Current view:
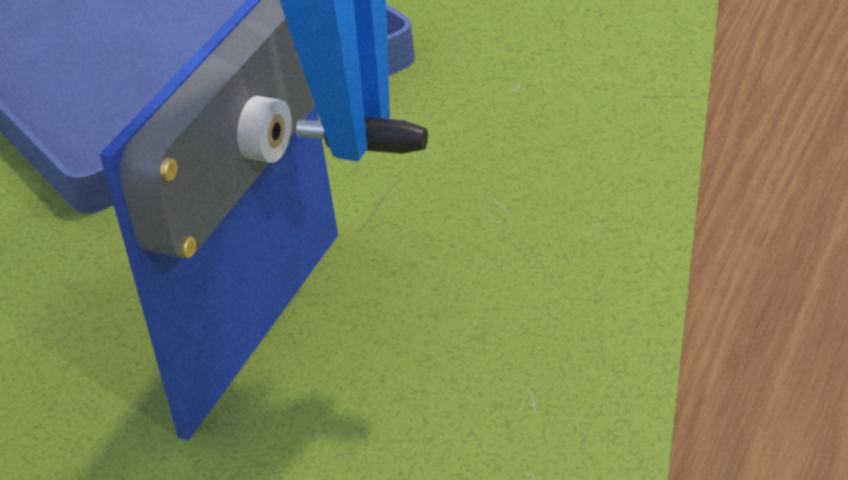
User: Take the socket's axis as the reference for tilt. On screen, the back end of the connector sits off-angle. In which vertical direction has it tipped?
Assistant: Up

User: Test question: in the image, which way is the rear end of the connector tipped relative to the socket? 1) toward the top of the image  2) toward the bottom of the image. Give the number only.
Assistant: 1

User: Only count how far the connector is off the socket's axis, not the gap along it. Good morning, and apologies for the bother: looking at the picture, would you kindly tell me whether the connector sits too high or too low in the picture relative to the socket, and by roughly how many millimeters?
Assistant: Too high, by 2 mm

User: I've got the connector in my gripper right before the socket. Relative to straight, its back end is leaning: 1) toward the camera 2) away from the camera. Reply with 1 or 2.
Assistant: 2
